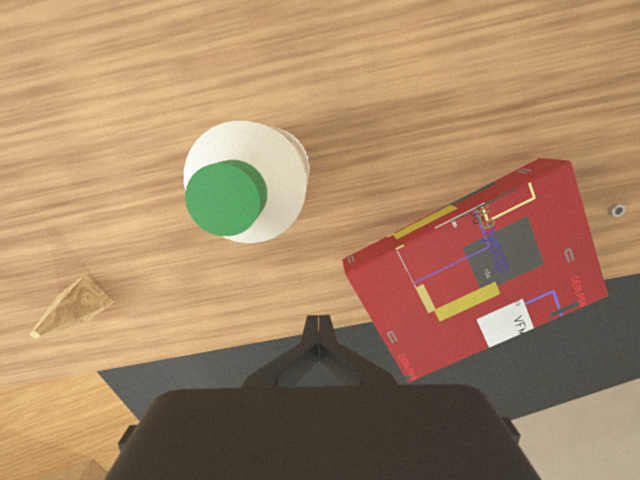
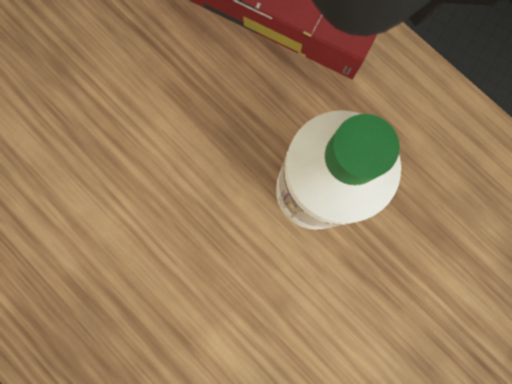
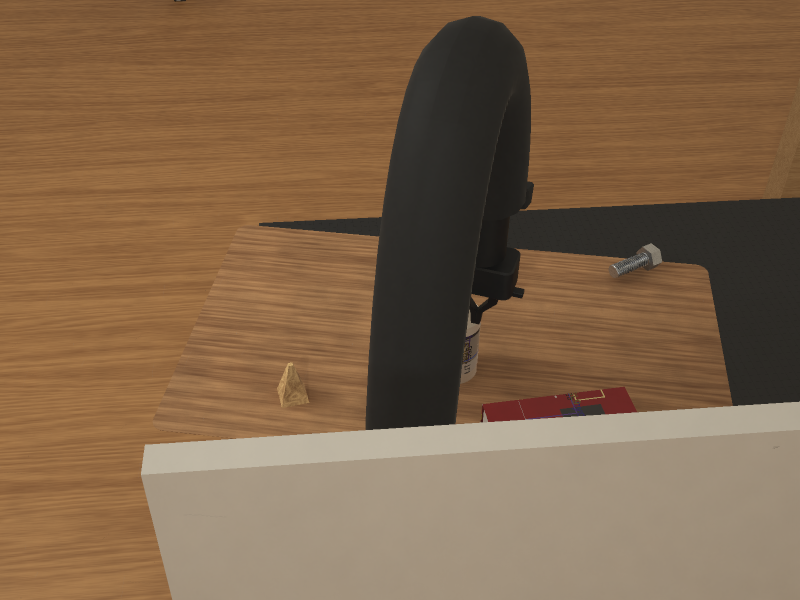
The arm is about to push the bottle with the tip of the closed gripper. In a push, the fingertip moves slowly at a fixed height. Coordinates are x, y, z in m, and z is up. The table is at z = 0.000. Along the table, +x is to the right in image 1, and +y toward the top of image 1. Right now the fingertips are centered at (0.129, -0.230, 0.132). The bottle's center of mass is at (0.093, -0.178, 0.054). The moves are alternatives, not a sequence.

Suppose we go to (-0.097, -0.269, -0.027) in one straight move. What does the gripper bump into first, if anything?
The table

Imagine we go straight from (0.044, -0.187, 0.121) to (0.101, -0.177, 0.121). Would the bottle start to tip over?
Yes

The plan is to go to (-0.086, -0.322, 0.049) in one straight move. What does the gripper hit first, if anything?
Nothing

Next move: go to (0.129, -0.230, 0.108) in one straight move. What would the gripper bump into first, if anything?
Nothing
